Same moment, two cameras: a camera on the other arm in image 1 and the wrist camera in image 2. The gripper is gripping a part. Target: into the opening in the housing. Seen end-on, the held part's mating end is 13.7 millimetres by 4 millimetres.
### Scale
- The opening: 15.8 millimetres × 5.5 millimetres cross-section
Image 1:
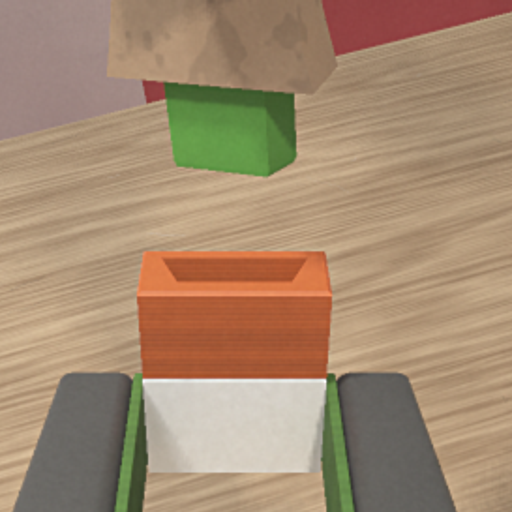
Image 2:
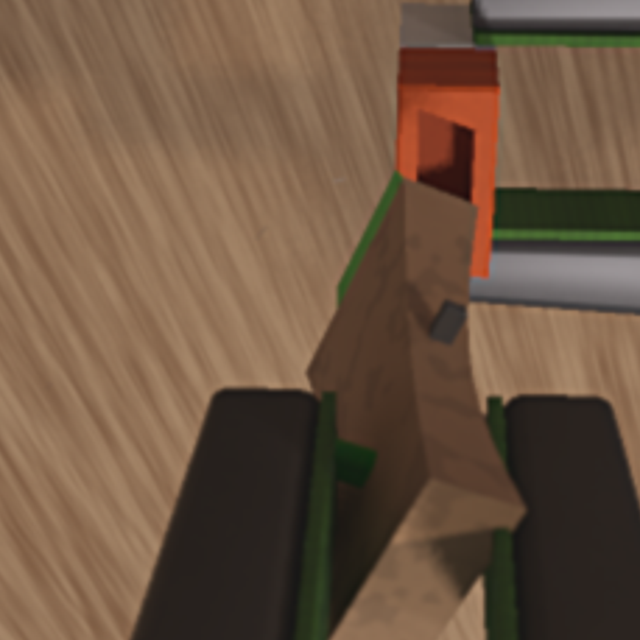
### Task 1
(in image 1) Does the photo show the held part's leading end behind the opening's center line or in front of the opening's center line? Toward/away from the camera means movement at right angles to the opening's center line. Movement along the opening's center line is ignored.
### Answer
behind
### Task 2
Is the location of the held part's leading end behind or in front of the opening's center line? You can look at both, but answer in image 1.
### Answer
behind
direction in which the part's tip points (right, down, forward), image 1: [0.08, 0.74, 0.67]
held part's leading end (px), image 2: (384, 234)
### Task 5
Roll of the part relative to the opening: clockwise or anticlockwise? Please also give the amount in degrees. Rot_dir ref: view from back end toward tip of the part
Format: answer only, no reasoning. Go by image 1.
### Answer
clockwise, 24°
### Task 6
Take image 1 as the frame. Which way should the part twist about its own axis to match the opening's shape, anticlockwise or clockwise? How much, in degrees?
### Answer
anticlockwise, 24°
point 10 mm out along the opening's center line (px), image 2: (445, 233)
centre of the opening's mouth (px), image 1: (234, 270)
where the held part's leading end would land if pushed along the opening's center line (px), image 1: (229, 245)
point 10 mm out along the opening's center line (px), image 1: (234, 179)
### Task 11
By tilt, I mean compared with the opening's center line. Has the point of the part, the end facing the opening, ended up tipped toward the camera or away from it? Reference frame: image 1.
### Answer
Away from it
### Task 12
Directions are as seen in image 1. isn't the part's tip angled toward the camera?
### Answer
no
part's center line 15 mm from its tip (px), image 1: (215, 13)
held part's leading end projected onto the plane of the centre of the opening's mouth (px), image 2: (387, 191)
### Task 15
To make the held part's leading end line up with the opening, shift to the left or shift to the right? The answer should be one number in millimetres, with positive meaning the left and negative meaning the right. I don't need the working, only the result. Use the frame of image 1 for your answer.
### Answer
-0.6
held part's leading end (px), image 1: (229, 163)
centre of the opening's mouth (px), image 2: (444, 187)
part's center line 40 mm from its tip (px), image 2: (403, 526)
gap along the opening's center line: 9.3 mm
